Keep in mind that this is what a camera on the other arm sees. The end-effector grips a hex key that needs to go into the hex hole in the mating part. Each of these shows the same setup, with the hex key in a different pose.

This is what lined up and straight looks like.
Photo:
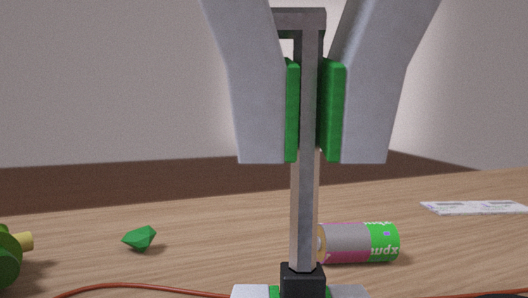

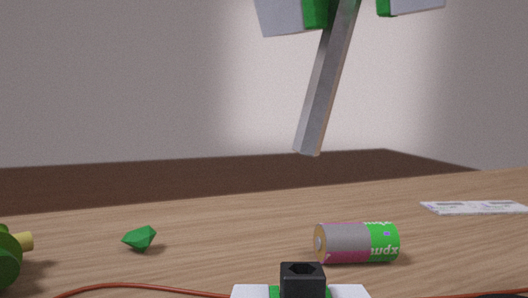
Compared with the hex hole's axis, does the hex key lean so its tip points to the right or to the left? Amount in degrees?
13° left
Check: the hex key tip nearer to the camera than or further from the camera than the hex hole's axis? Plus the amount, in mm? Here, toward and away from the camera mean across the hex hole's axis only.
1.1 mm further
